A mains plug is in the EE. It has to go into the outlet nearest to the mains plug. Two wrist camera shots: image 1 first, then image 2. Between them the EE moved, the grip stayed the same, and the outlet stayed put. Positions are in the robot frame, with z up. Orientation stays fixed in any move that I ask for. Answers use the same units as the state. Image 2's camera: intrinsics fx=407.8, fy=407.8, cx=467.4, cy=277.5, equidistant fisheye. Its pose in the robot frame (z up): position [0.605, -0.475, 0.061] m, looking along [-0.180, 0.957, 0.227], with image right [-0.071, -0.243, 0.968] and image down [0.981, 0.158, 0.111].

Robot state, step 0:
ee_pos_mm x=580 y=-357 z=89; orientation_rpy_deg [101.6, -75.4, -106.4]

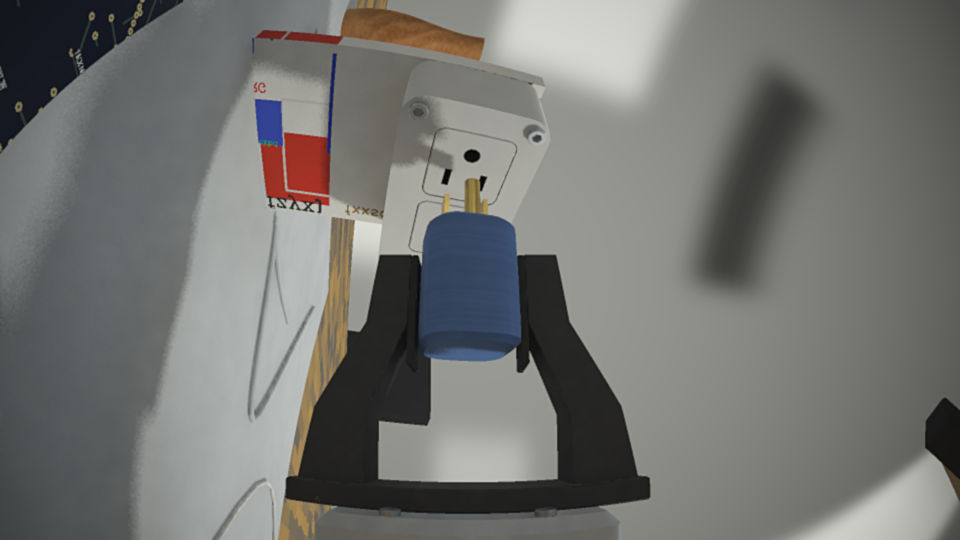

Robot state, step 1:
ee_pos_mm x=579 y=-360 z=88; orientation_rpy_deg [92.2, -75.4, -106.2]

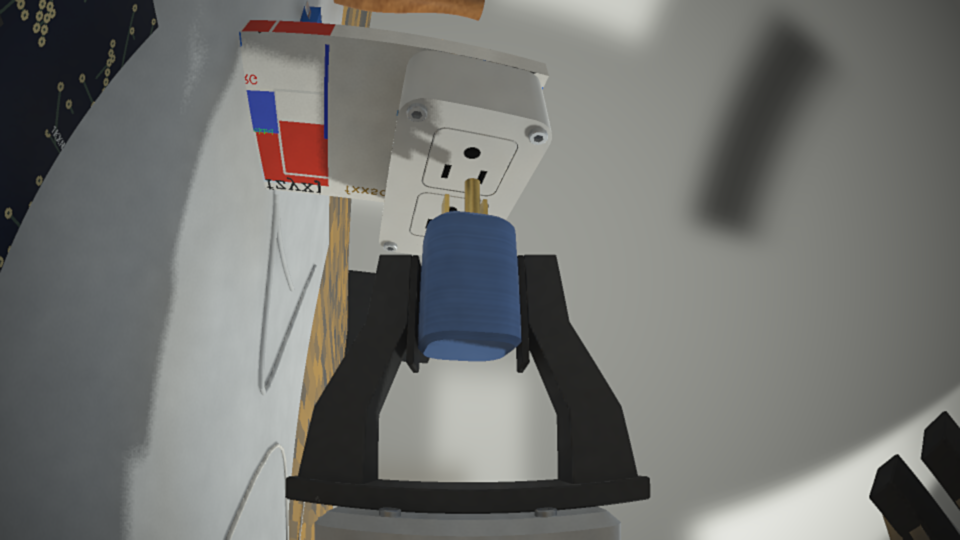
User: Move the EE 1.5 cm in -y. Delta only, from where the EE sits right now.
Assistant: x=0 y=-15 z=0

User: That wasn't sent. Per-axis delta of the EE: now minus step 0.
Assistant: x=-1 y=-3 z=-1

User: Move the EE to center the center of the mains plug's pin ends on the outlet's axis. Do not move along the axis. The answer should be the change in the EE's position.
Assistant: x=0 y=0 z=0

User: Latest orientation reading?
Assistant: [92.2, -75.4, -106.2]
